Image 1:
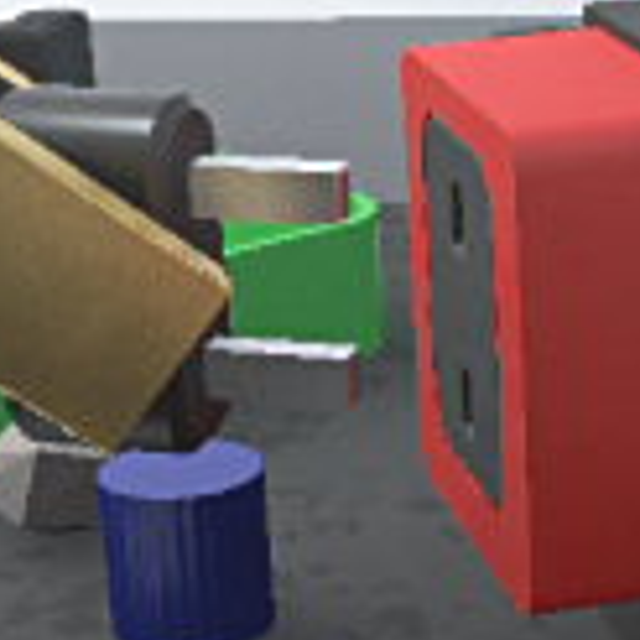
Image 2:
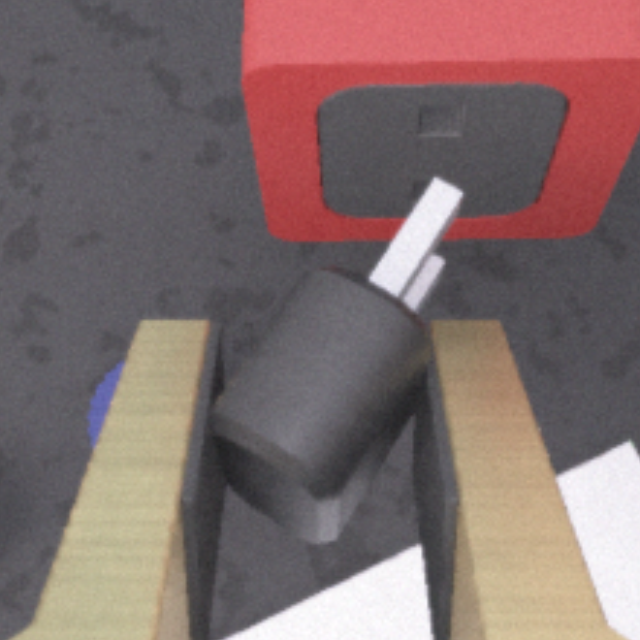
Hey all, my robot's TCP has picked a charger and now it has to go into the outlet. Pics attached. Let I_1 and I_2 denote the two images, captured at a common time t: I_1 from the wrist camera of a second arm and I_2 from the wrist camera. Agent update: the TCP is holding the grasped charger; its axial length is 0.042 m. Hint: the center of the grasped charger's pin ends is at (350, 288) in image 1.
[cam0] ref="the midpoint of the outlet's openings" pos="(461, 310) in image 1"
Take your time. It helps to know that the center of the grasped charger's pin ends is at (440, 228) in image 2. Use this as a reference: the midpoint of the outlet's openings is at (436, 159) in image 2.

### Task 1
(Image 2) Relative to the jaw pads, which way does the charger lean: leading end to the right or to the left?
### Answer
right

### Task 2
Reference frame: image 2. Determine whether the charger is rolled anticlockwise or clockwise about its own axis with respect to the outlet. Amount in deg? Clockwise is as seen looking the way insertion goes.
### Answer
clockwise, 2°

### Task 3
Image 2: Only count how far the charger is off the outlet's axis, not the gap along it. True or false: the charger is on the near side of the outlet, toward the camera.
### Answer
True

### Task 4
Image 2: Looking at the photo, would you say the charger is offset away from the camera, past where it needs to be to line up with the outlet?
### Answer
No

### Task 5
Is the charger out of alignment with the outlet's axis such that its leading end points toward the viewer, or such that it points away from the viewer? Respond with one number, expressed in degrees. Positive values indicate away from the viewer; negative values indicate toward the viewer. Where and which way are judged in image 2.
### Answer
4

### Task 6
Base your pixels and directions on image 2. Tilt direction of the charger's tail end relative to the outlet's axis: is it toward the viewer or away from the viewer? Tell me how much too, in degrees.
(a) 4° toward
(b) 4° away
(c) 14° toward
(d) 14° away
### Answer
a

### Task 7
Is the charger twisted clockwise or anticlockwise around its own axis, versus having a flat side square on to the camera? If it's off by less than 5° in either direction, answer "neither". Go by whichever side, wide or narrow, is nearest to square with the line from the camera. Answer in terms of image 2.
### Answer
anticlockwise

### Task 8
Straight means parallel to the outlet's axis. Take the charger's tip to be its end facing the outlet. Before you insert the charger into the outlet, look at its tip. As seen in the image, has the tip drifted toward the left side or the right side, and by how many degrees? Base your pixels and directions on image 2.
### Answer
The right side, 32 degrees
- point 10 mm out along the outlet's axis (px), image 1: (376, 320)
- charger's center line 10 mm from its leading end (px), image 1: (269, 282)
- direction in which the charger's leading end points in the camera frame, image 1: [0.94, 0.10, -0.34]
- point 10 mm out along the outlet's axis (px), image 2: (439, 223)
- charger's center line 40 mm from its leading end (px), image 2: (280, 477)
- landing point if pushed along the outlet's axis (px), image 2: (436, 146)
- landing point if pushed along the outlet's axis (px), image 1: (458, 275)
